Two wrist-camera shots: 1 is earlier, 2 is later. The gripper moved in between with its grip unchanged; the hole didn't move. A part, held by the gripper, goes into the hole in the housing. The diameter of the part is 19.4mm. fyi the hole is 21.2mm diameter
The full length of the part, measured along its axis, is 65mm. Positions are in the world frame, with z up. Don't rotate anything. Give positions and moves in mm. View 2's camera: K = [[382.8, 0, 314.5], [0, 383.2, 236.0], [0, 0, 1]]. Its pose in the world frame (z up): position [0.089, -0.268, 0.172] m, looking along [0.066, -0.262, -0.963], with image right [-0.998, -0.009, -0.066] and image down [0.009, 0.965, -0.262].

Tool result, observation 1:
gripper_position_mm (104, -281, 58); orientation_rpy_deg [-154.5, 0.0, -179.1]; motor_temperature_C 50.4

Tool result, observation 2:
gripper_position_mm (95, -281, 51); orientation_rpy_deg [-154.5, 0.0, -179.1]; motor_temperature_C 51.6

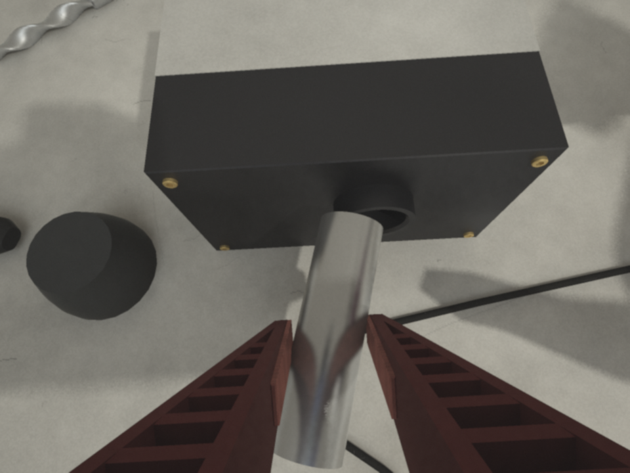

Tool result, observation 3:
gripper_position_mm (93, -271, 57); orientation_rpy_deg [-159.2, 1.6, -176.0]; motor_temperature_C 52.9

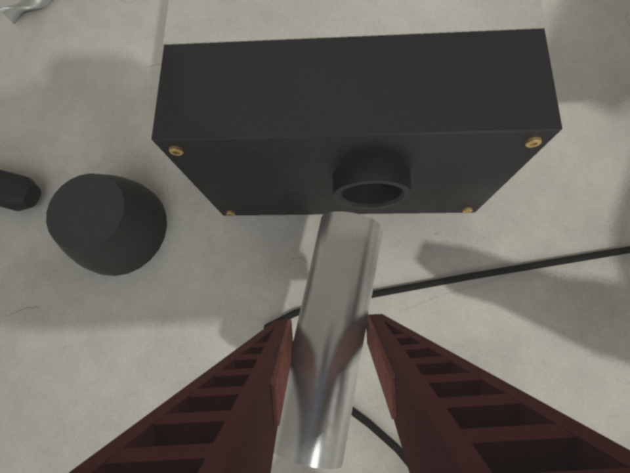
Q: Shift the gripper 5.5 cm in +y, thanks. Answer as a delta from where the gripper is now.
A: (0, 55, 0)
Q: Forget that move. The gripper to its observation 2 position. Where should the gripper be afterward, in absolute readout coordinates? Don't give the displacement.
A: (95, -281, 51)
